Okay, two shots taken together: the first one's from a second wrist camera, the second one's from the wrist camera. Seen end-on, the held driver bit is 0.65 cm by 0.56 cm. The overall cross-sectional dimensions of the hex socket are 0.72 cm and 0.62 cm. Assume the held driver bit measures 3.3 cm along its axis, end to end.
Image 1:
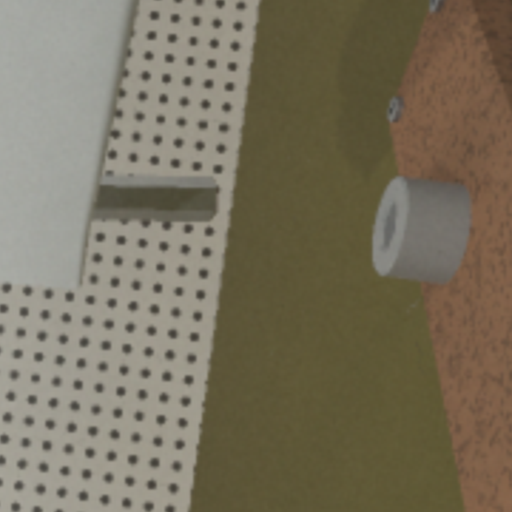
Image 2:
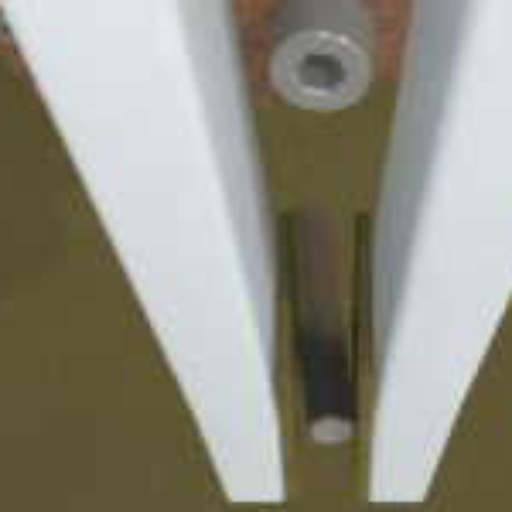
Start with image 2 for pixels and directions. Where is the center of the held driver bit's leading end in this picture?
(305, 218)
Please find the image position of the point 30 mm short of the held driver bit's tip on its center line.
(329, 411)
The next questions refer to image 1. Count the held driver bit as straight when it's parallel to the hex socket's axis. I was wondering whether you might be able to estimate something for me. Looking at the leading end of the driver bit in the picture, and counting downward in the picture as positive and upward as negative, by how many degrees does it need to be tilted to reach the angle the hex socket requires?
+6°
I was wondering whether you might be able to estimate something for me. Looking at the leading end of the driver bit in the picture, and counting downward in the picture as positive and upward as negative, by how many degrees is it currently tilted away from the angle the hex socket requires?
-6°
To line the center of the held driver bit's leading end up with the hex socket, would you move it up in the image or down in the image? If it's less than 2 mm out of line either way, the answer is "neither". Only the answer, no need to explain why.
neither
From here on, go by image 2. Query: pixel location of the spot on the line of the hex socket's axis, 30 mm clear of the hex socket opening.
(303, 251)
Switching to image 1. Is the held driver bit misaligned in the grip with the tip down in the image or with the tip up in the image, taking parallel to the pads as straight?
up
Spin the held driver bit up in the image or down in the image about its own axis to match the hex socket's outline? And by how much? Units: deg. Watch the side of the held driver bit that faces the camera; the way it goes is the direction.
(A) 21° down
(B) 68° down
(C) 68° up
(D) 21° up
D
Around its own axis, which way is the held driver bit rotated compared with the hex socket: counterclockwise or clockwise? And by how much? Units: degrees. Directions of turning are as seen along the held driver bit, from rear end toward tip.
clockwise, 21°
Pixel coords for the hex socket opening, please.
(387, 225)
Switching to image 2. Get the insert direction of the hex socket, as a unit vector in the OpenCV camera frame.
[0.06, -0.92, 0.39]
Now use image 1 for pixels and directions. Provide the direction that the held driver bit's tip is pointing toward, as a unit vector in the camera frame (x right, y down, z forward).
[1.00, 0.02, 0.05]
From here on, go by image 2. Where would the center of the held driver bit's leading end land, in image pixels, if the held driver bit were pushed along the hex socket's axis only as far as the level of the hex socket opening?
(318, 74)
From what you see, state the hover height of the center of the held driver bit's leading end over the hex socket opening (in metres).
0.0249 m
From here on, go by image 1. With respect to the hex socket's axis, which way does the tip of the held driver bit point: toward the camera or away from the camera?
away
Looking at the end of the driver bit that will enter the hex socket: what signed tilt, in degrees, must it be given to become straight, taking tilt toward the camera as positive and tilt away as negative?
8°
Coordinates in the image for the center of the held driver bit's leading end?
(213, 199)
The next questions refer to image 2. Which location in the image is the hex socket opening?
(319, 75)
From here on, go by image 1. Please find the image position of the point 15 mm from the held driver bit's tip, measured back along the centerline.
(110, 197)
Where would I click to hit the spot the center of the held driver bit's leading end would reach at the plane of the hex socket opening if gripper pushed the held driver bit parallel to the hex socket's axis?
(388, 223)
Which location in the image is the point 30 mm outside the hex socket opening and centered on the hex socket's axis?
(178, 196)
